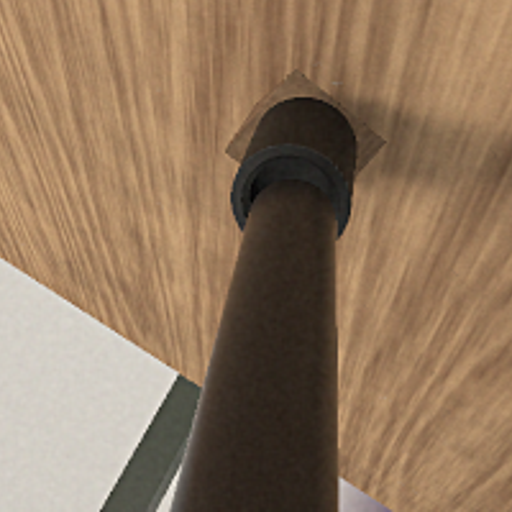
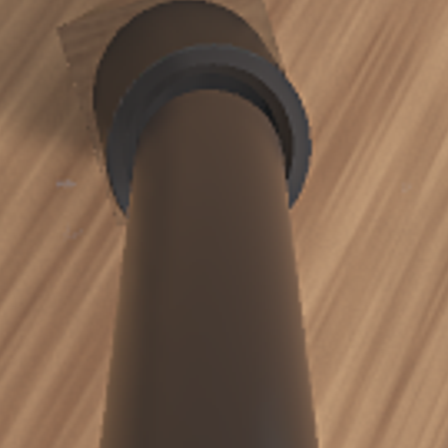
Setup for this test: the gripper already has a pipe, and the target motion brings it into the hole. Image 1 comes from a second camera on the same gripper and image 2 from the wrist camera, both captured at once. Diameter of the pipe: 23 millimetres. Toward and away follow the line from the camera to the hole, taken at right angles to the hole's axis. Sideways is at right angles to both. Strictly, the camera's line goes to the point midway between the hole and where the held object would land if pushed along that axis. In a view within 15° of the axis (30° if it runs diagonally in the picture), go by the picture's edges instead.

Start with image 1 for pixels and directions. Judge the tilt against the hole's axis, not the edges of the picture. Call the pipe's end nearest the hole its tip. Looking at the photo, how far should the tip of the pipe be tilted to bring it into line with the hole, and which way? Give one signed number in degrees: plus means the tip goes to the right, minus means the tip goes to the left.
3°

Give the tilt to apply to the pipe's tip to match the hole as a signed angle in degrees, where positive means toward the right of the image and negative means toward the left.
+3°

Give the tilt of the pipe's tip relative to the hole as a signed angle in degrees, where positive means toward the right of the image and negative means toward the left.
-3°

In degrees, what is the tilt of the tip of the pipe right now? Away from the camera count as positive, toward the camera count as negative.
+8°

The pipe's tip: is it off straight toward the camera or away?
Away, by 8°.

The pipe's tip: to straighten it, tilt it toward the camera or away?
Toward, by 8°.

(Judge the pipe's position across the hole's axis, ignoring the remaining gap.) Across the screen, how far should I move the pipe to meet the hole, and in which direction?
1.7 mm to the left

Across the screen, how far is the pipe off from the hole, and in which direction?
1.7 mm to the right

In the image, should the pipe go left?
Yes
